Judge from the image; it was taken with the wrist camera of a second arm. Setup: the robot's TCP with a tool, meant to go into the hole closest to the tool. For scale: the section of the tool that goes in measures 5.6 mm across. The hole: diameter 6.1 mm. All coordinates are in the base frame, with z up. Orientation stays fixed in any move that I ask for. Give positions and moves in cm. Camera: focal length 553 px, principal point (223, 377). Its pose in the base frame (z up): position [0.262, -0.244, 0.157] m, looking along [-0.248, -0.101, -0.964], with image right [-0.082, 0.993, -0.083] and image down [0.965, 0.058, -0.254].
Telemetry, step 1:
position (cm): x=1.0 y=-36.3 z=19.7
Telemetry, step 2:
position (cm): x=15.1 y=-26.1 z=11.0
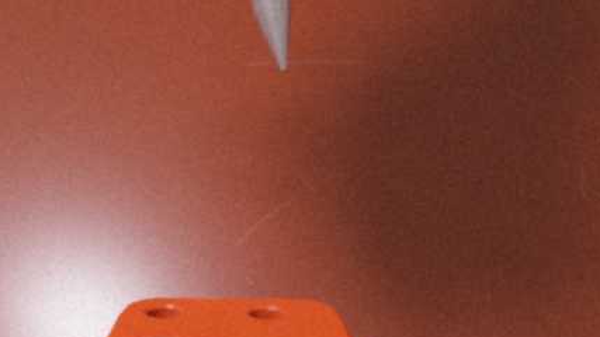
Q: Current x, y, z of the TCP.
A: x=15.1 y=-26.1 z=11.0

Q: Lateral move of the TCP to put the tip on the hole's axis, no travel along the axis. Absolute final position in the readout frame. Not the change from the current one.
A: x=15.3 y=-26.2 z=11.2

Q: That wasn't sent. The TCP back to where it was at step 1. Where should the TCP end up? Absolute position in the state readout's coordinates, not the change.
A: x=1.0 y=-36.3 z=19.7
